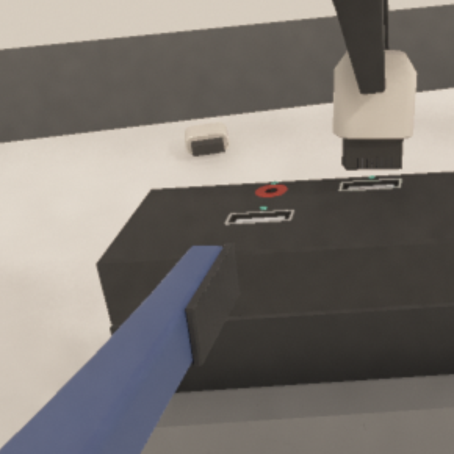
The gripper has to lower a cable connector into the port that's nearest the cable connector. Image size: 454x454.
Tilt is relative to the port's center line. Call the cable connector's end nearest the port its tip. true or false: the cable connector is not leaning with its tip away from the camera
true
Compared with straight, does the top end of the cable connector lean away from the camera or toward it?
away
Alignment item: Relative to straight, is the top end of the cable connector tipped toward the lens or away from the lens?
The top end is tipped 7° away from the lens.
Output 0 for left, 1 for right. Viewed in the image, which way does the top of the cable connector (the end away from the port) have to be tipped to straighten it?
0
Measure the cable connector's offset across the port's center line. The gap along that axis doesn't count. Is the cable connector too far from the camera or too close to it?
Too close to the camera, by 3.3 mm.
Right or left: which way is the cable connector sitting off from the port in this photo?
right
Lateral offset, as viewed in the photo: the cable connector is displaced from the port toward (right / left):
Right
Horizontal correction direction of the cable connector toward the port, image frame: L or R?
L
